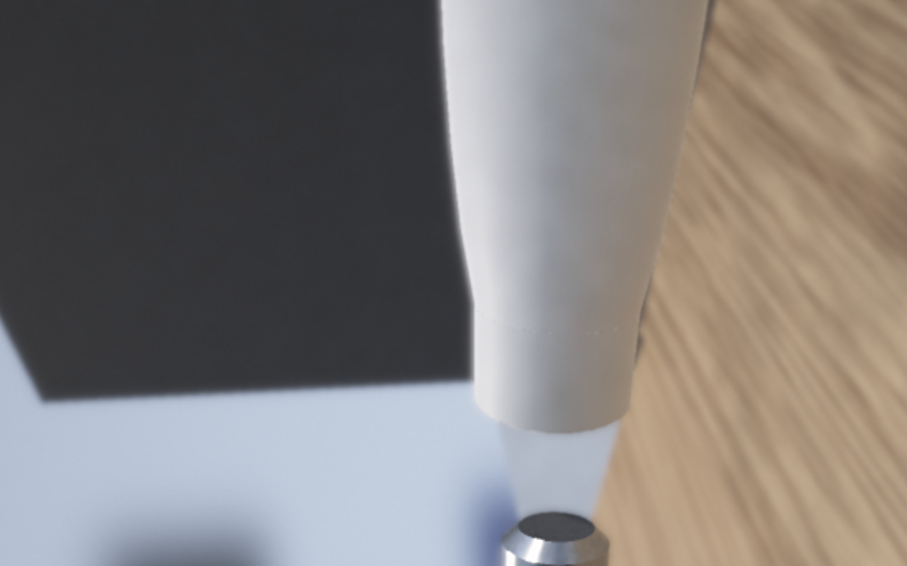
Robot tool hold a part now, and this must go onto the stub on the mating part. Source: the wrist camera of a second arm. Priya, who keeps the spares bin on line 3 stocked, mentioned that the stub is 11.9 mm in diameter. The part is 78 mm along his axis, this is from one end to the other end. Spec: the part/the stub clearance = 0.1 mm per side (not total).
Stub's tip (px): (556, 525)
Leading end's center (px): (552, 399)
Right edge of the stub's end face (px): (595, 527)
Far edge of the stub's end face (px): (556, 511)
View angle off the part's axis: 64.6°
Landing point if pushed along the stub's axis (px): (548, 506)

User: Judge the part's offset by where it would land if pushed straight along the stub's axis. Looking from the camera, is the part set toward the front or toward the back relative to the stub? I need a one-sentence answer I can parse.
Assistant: It is set toward the back.

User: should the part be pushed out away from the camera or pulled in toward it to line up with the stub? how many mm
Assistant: pulled in toward the camera, 5.5 mm

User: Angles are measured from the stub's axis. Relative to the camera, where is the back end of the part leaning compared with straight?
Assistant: Toward the camera

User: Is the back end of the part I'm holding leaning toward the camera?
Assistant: Yes.
